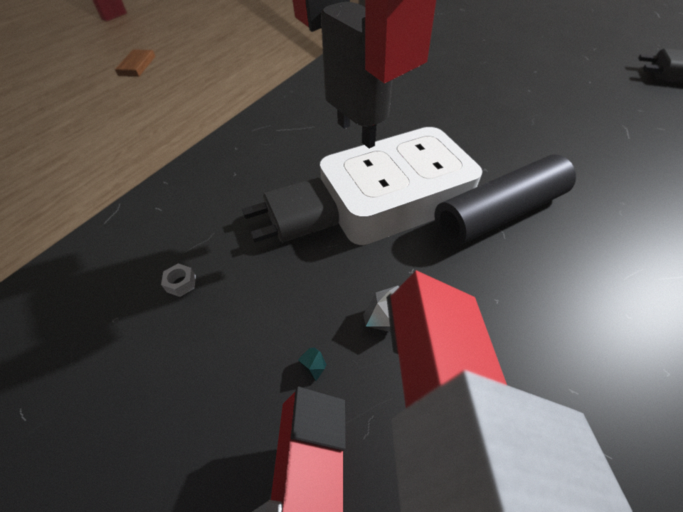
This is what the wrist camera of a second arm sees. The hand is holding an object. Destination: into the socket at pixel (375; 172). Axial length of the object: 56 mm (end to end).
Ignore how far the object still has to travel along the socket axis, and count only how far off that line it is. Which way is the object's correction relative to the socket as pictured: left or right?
Right
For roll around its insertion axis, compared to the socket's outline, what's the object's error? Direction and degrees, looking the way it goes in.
Counterclockwise 11°
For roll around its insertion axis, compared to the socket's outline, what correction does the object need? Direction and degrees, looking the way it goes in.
Clockwise 11°
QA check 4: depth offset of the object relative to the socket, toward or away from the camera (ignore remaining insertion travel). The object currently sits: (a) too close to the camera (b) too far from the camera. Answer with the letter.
a
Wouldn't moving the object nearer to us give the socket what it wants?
No
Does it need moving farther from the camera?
Yes.
